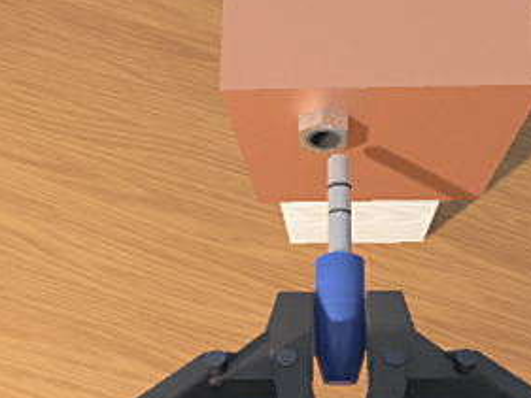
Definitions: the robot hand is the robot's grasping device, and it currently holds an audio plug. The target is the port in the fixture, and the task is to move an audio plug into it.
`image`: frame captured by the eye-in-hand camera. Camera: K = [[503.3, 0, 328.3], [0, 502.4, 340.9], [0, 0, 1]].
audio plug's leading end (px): [339, 158]
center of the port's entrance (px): [323, 139]
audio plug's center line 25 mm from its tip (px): [339, 243]
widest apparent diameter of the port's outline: 27 px
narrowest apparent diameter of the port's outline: 15 px
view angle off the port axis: 57 deg
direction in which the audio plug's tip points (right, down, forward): [0.00, -0.97, 0.23]
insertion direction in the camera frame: [0.00, -0.98, 0.19]
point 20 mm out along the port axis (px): [323, 210]
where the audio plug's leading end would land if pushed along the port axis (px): [339, 148]
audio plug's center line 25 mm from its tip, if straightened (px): [339, 245]
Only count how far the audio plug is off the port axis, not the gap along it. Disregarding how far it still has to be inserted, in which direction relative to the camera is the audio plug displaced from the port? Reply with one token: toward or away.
away
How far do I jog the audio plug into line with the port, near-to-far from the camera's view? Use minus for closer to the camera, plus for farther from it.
-4.3 mm
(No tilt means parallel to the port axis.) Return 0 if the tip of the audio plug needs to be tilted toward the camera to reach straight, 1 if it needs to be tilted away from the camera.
0
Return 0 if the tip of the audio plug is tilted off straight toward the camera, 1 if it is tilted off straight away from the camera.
1
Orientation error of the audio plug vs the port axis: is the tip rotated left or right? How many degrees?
0 deg
